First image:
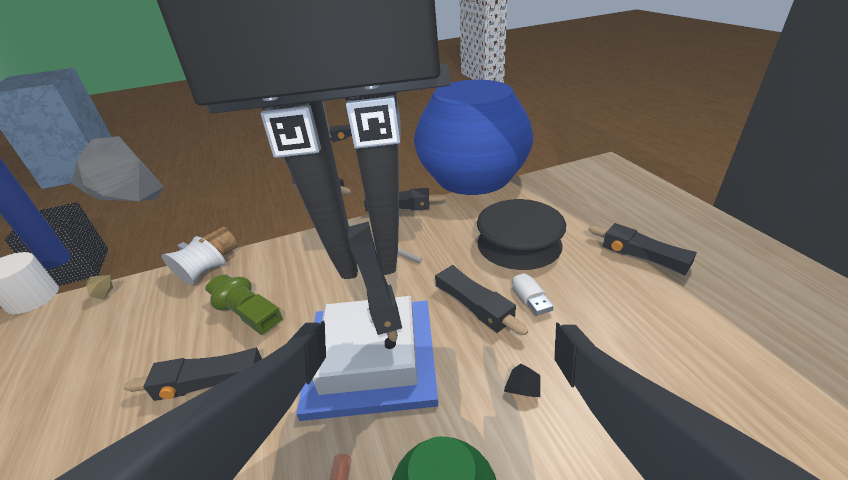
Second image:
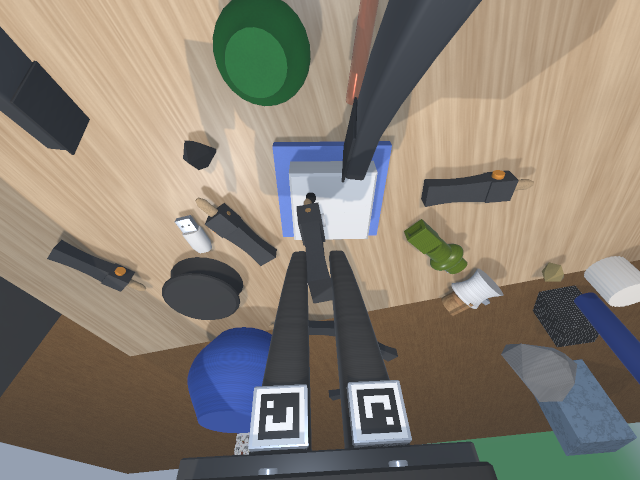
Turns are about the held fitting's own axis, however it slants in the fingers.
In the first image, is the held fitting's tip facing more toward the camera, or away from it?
away
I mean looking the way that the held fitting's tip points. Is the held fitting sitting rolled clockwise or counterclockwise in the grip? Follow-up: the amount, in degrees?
8.9° counterclockwise
